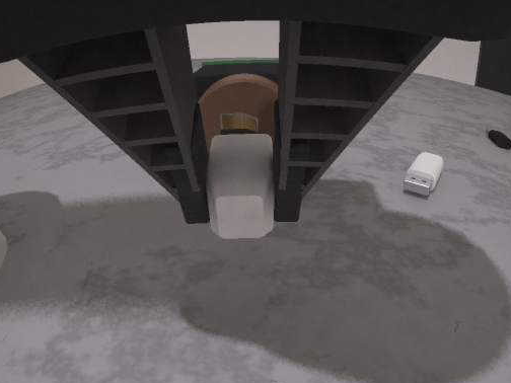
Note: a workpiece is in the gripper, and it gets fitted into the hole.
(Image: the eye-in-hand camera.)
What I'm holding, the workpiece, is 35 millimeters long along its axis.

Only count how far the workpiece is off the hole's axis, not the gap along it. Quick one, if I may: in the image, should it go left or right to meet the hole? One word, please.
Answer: left

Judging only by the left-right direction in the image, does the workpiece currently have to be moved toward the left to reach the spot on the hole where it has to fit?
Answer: Yes

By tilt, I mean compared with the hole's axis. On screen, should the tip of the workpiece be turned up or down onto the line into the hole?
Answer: down

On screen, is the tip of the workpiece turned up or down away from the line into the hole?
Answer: up

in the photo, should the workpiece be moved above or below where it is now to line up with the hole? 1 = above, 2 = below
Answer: 2

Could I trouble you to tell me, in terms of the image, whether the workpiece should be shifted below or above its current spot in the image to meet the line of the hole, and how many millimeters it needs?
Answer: Below, 4 mm
